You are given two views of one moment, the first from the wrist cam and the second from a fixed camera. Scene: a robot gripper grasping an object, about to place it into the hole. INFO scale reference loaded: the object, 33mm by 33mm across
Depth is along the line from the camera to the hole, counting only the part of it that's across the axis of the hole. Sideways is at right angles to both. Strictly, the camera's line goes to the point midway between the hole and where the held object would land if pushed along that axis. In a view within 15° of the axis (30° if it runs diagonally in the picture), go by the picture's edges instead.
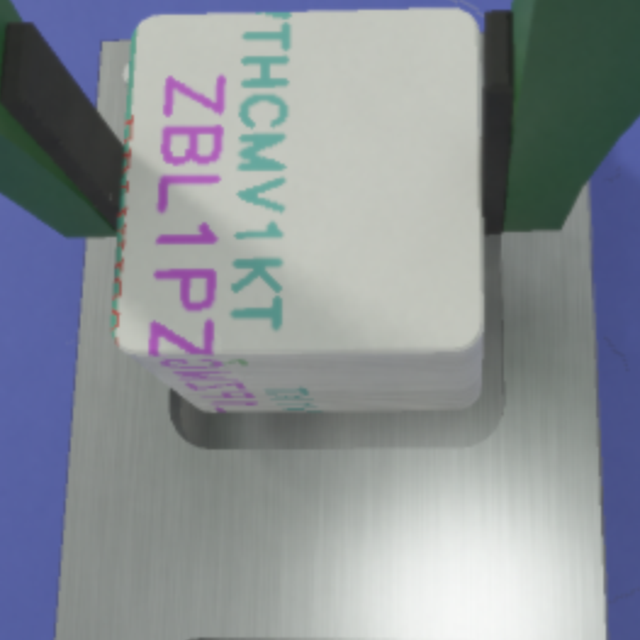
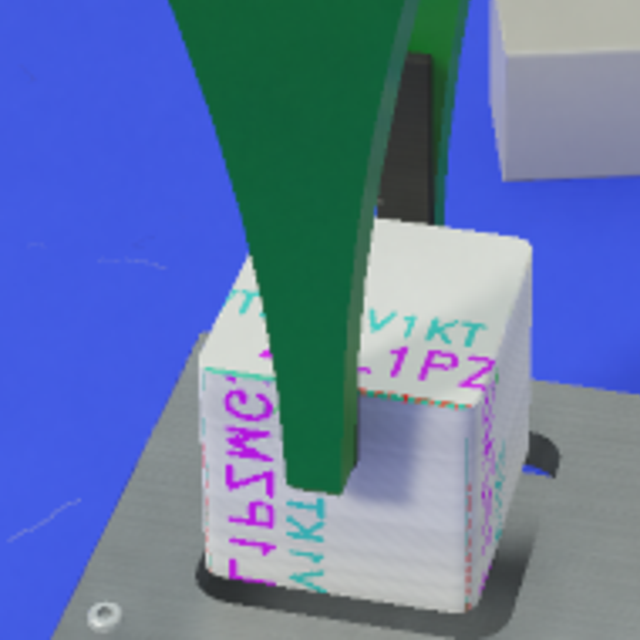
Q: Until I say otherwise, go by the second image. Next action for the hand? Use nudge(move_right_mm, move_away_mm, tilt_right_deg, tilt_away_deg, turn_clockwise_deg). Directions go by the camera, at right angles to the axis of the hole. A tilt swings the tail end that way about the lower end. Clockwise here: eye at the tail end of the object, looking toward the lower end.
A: nudge(1.3, -0.3, 0, 0, 0)
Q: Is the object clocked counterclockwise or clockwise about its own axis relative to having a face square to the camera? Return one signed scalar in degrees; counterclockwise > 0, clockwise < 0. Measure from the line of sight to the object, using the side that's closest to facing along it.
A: -15
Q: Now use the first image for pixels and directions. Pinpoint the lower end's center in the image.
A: [336, 269]
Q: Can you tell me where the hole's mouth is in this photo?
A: [337, 284]
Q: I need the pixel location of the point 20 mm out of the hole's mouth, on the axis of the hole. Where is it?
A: [316, 229]
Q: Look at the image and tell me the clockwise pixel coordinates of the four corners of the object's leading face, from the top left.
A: [202, 139], [477, 134], [481, 410], [187, 412]
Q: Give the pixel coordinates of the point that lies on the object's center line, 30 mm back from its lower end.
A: [300, 176]
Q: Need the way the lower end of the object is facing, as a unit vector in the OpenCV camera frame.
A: [0.05, 0.27, 0.96]
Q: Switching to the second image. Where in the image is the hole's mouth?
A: [382, 513]
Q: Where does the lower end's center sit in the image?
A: [371, 504]
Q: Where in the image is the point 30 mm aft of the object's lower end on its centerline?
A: [370, 305]
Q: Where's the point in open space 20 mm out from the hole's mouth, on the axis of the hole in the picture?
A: [382, 382]
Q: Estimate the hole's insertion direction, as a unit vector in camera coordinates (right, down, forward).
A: [-0.03, 0.89, 0.46]
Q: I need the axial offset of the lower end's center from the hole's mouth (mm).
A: 1.2 mm
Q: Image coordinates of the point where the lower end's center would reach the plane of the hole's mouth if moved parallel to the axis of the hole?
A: [371, 512]
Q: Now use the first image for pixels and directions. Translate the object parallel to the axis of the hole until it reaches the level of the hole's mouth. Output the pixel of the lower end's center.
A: [337, 272]
